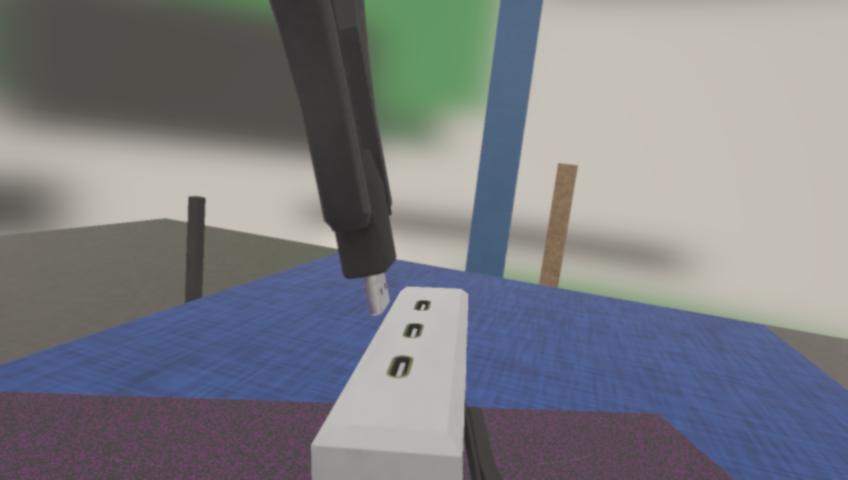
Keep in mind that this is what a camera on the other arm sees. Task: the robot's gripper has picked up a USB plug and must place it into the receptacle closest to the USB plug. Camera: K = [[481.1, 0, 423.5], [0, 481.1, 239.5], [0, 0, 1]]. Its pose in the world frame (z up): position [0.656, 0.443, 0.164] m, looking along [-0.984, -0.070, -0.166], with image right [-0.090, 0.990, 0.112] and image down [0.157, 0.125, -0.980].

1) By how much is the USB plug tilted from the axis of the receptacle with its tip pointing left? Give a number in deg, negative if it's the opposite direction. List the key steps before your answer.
Tip at (379, 308)
10 mm back along its center line: (368, 251)
If it were straight, that would be at (380, 250)
The difference has a component of 11.2 px left
At about 5.96 px/mm, that's 11.2 / 5.96 = 1.9 mm
Its rear end leans asin(1.9 / 10) = 11° that way, so its tip points right
So: -11

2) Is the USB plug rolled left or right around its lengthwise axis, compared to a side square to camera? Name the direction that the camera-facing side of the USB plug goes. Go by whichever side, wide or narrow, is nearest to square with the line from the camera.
left

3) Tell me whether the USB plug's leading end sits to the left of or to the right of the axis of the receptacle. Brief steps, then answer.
Tip at (379, 308), receptacle at (400, 366)
Gap along the axis ≈ 10.3 mm
Pushed straight in, it lands at (379, 365)
Its miss has a component of 20.8 px left
Scale that way ≈ 5.75 px/mm
Offset = 20.8 / 5.75 = 3.6 mm
So: left

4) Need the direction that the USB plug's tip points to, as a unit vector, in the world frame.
[0.01, 0.28, -0.96]

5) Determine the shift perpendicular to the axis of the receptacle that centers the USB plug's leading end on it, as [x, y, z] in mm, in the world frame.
[0.0, 3.6, 0.4]

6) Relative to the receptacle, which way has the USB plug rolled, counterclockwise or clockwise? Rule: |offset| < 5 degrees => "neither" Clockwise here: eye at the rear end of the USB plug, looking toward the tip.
neither

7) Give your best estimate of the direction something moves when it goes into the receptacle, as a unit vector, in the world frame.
[0.01, 0.10, -1.00]

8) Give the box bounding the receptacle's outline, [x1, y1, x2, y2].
[389, 356, 410, 376]

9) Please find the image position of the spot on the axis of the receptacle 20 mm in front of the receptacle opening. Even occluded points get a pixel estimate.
(401, 253)

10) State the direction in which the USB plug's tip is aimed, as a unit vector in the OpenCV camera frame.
[0.17, 0.98, 0.13]
